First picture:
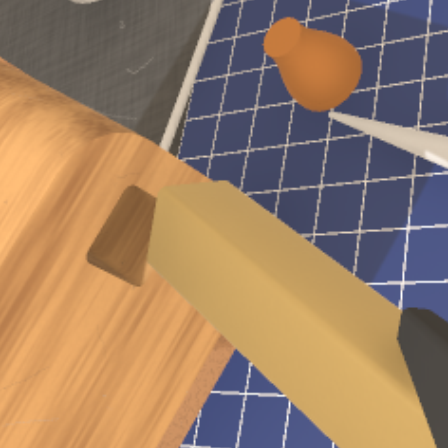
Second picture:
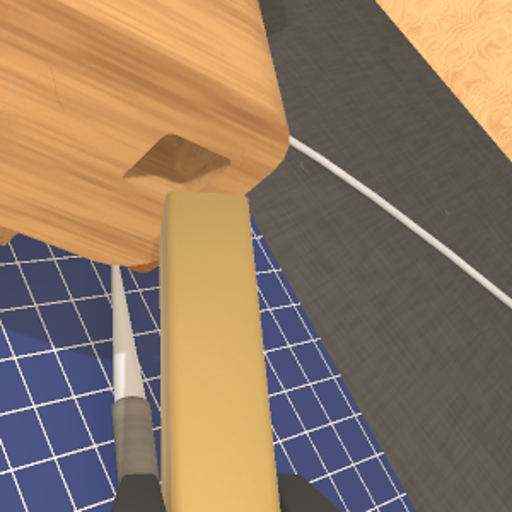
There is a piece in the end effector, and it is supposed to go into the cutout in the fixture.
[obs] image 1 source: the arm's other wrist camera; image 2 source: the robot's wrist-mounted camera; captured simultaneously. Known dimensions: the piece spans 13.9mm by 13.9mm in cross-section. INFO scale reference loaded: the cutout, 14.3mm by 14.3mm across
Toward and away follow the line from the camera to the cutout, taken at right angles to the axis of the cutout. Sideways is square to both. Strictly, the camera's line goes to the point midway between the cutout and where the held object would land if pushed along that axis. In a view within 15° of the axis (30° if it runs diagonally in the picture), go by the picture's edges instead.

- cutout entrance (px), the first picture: (135, 236)
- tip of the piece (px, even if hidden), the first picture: (187, 220)
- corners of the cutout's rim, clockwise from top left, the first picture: (129, 181), (185, 215), (141, 289), (82, 260)
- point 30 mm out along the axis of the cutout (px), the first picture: (252, 315)
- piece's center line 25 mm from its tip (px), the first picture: (278, 298)
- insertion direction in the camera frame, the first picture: [-0.60, -0.24, 0.76]
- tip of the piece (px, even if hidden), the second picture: (202, 217)
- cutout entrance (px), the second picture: (176, 170)
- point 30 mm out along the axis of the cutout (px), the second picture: (193, 315)
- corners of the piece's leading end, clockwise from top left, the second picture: (170, 190), (245, 195), (233, 244), (162, 239)
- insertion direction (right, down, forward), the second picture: [0.01, -0.76, 0.65]
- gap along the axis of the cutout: 6.5 mm
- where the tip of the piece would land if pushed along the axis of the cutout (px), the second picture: (198, 189)
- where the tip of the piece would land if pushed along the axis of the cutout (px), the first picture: (163, 206)

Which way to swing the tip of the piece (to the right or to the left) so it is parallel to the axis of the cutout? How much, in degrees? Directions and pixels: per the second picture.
3.6° left

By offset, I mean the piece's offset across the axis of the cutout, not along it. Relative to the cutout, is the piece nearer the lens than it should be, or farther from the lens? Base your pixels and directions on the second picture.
Farther

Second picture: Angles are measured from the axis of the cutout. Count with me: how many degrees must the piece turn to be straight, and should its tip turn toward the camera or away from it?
4.9 degrees, toward the camera.

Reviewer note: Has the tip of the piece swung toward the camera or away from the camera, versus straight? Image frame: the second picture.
The tip has swung 4.9° away from the camera.

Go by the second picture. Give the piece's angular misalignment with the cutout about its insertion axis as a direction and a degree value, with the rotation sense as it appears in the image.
anticlockwise 30.9 deg

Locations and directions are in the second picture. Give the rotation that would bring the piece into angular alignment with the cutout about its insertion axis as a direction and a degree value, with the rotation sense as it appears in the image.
clockwise 30.9 deg
